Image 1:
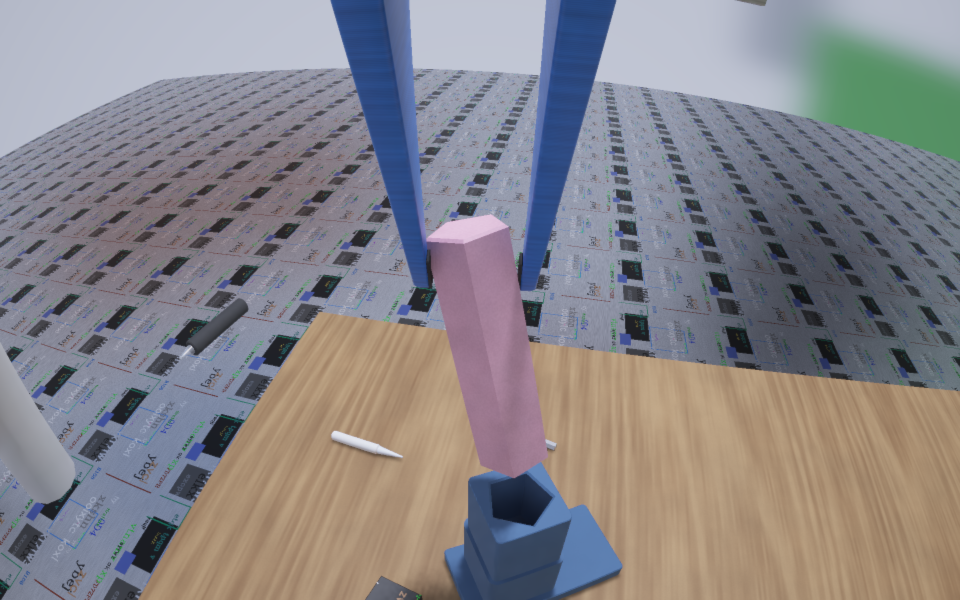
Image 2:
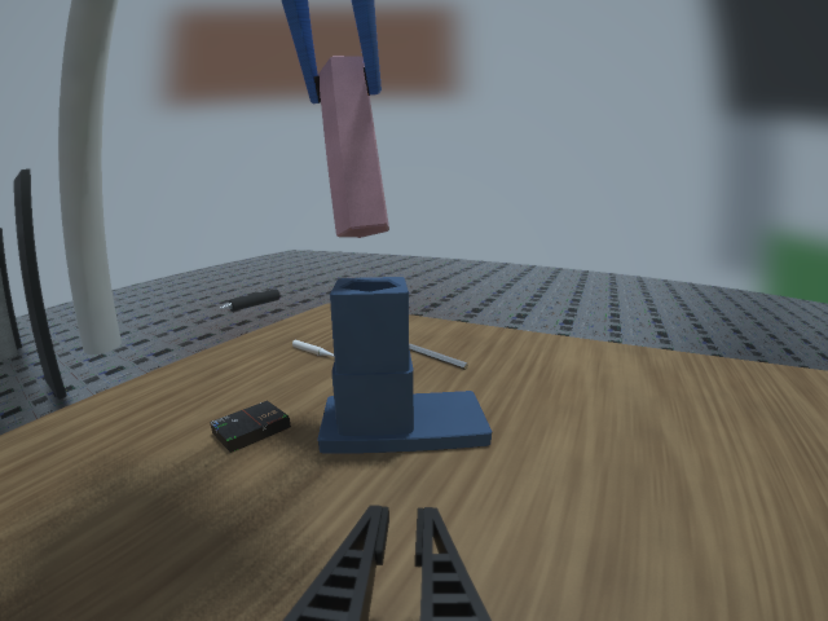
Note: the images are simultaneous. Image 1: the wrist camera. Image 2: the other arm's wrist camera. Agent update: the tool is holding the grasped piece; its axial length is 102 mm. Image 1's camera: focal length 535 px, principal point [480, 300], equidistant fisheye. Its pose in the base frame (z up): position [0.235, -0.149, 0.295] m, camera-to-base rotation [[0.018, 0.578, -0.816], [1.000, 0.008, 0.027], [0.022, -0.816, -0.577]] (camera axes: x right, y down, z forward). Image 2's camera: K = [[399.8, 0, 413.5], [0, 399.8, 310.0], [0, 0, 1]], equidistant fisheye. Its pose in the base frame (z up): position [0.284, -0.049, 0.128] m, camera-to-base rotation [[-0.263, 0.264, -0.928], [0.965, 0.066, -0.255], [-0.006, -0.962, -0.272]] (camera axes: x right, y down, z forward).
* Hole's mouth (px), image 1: [519, 498]
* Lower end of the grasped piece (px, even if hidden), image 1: [514, 456]
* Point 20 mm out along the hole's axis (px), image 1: [522, 473]
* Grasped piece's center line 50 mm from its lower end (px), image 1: [494, 357]
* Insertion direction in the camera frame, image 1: [-0.02, 0.82, 0.58]
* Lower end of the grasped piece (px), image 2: [365, 232]
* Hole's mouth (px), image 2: [370, 284]
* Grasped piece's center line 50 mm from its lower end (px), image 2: [352, 144]
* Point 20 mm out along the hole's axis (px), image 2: [368, 245]
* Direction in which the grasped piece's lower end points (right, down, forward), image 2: [0.15, 0.99, 0.02]
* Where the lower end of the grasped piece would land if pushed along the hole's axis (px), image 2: [366, 282]
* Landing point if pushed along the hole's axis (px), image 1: [510, 490]
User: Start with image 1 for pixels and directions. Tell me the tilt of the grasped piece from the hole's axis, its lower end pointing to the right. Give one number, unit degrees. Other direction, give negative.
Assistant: 14
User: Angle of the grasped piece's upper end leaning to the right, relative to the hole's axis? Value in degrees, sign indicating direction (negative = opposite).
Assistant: -14
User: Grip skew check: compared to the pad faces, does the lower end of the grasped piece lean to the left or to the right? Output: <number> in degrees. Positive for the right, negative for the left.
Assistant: 13
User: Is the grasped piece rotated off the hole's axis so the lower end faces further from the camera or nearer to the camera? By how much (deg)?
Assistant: Nearer, 10 degrees
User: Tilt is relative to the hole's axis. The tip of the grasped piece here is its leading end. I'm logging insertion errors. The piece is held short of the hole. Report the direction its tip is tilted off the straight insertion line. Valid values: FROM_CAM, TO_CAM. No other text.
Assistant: TO_CAM
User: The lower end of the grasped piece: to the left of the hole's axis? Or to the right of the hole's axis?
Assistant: Left
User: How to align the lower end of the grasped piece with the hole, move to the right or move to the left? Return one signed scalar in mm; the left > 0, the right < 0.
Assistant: -4.5
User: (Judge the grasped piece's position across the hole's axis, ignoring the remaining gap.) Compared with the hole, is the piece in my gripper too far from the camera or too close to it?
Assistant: It's too far from the camera.
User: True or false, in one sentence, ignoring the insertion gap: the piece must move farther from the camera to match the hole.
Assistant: False, it must not move farther from the camera.
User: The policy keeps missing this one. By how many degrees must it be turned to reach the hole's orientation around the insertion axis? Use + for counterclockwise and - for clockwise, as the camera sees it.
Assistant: 23°
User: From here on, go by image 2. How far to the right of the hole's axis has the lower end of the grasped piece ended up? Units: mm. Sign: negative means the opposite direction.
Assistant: -1.8
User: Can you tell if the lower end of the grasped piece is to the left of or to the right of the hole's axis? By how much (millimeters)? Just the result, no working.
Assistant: Left, 1.8 mm
